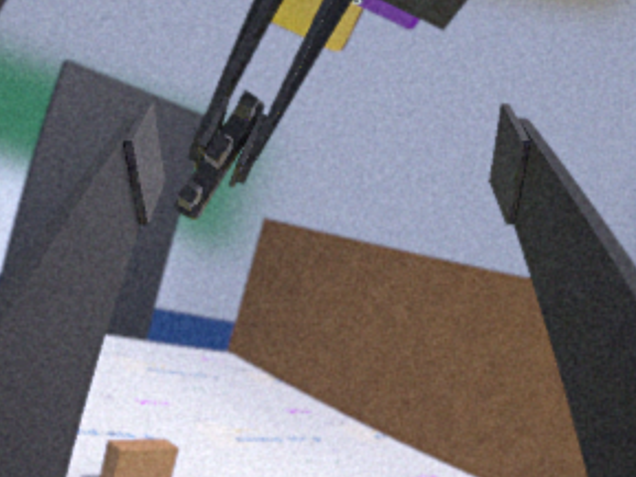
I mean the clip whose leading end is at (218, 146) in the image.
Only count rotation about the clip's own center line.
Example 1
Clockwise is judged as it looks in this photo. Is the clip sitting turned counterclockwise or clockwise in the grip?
clockwise
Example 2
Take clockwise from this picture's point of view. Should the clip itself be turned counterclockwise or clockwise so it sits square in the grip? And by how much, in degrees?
counterclockwise, 7.4°
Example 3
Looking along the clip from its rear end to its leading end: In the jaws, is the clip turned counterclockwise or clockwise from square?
counterclockwise
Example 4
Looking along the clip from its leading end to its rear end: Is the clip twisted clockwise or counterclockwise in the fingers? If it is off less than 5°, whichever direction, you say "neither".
clockwise
